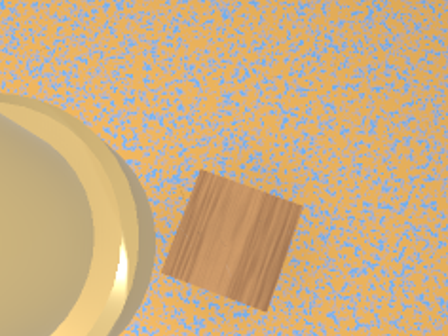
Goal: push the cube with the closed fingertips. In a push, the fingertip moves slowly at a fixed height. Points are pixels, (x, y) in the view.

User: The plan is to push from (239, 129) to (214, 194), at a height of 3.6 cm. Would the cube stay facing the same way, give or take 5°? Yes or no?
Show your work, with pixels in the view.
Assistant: In the view, it goes mostly down.
The center of mass is at (233, 241).
The push's line passes left of the center of mass.
Pushing down, left of the center of mass, turns it counterclockwise.
Answer: No
